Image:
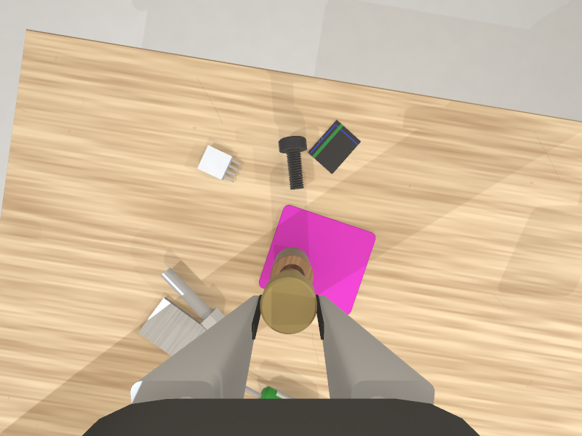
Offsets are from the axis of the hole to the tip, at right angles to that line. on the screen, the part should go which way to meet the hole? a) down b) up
a
